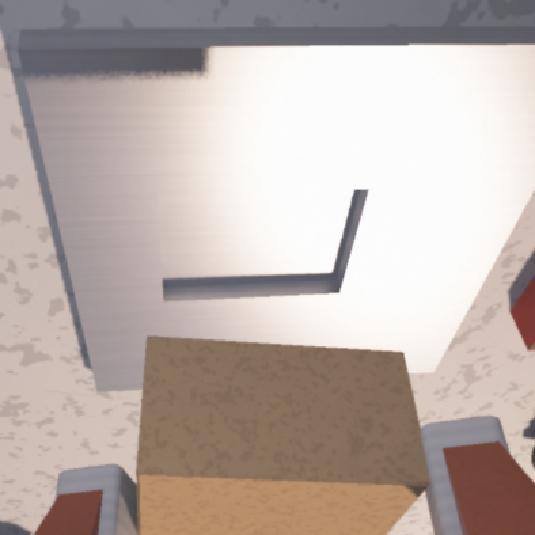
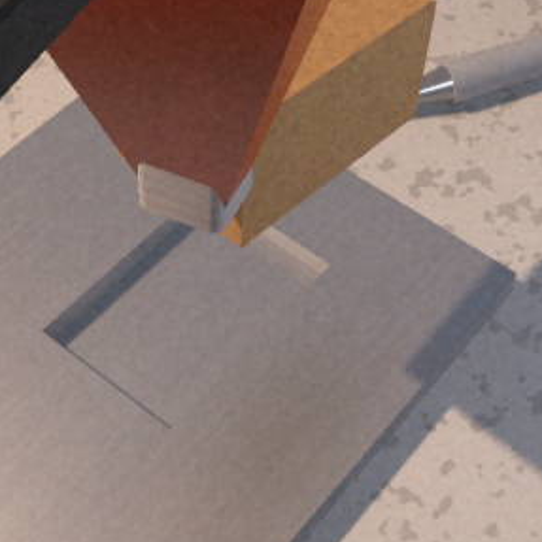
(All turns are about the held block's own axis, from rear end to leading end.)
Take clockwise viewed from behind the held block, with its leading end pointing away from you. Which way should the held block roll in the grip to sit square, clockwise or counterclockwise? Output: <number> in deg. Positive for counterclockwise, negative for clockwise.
+20

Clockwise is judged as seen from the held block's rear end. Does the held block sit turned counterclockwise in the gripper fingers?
no
